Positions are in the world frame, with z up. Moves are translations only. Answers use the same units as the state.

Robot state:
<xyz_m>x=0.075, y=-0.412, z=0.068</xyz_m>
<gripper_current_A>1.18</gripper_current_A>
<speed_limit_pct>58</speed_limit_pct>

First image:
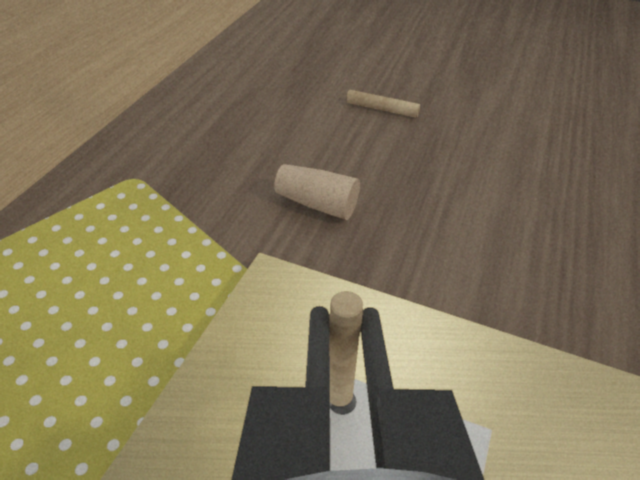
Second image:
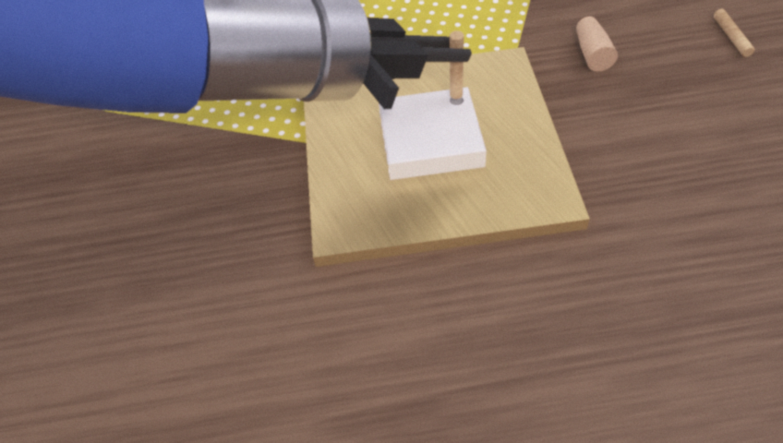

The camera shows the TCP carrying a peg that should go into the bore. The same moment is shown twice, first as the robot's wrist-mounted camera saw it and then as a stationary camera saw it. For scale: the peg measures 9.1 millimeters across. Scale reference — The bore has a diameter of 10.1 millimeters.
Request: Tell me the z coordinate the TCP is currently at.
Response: 0.068 m
